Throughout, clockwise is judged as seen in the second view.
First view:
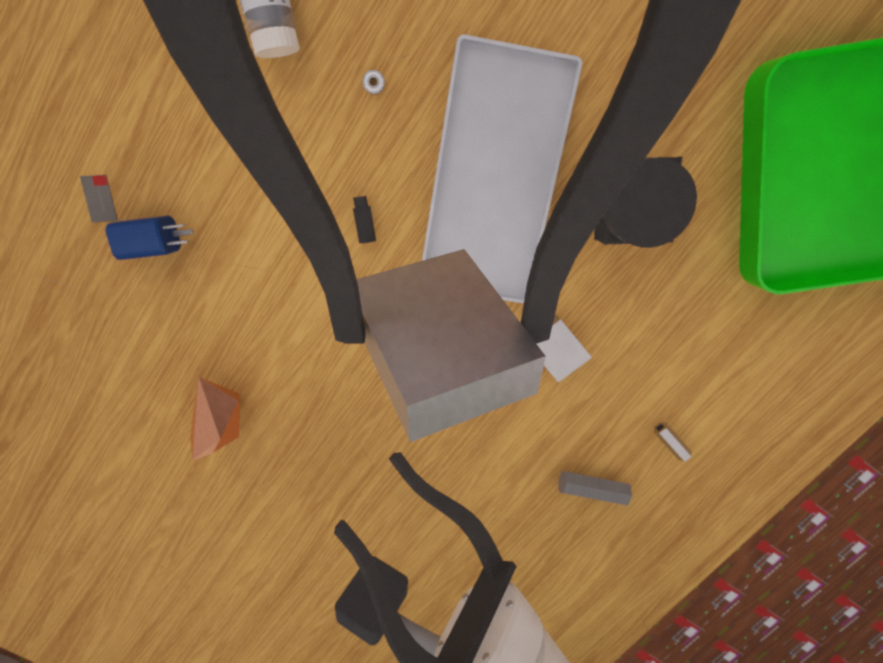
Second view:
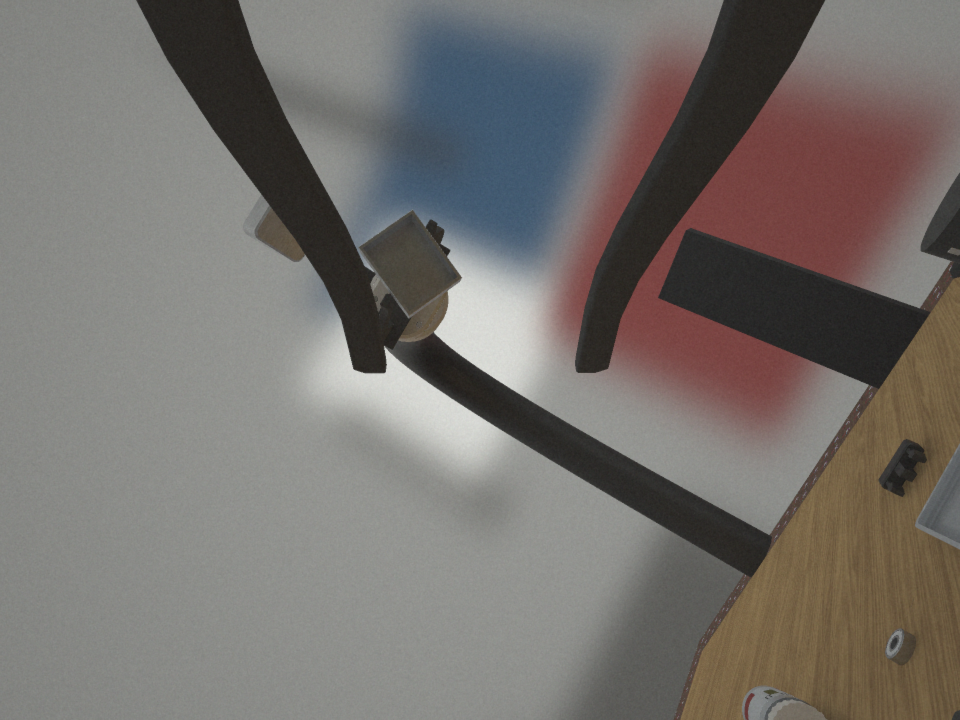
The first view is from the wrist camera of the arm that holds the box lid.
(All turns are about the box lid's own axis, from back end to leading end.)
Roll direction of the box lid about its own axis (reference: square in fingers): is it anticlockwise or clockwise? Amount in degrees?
24° clockwise

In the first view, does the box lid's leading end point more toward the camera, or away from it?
away
